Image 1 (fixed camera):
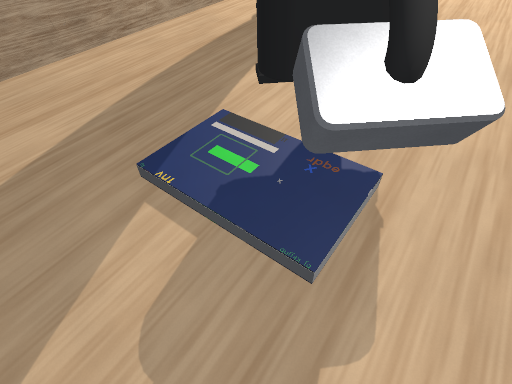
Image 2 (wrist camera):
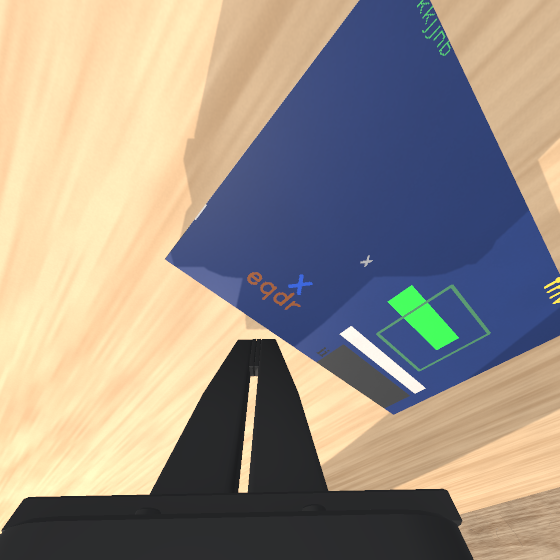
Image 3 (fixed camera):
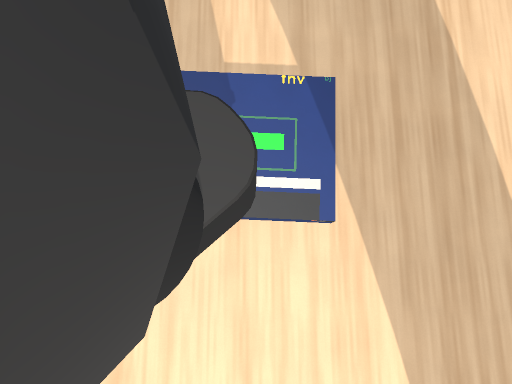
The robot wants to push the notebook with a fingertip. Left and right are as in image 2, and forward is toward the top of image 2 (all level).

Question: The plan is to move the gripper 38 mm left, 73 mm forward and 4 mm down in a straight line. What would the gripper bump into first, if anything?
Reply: The notebook
